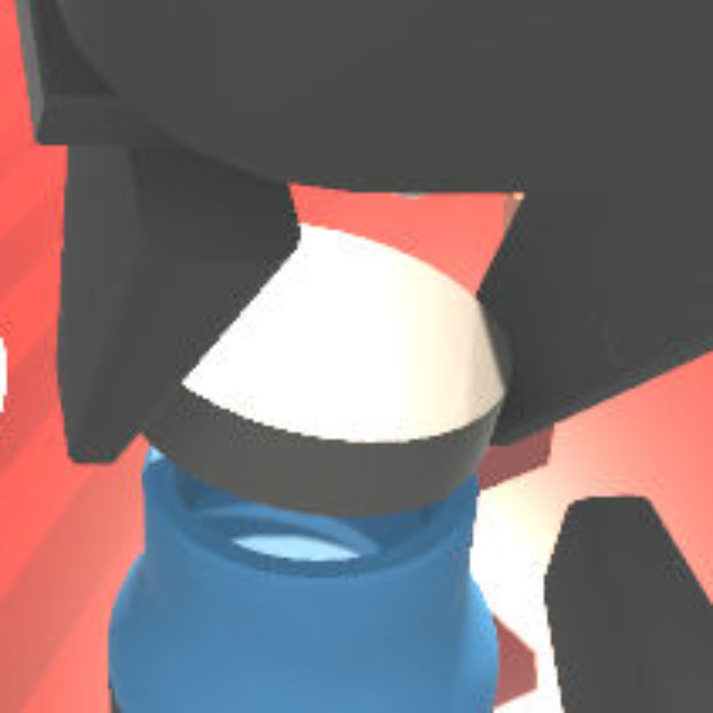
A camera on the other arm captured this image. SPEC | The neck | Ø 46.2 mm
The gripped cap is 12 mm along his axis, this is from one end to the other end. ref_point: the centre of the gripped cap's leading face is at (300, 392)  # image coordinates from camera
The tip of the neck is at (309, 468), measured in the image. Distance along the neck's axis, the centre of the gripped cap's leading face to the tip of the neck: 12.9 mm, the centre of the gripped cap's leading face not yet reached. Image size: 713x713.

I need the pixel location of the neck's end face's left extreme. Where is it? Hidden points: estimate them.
(150, 459)
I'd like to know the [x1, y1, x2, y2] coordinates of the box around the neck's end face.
[149, 379, 472, 576]
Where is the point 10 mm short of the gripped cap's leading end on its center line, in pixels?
(315, 330)
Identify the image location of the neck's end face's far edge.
(312, 378)
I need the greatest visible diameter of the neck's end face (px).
323 px
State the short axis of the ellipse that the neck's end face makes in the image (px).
198 px
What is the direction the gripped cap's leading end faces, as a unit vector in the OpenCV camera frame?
[-0.15, 0.84, 0.53]
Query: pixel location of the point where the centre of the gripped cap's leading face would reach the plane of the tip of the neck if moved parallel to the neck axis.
(296, 469)
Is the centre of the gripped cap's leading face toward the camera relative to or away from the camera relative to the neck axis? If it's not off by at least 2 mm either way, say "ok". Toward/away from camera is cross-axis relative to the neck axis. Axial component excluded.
ok
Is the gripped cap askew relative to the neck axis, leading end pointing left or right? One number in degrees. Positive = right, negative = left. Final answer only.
-9.1
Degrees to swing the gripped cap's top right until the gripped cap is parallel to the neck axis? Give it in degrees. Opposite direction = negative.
-9.1
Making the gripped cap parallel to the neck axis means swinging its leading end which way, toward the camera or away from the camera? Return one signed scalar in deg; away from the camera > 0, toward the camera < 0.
-0.3
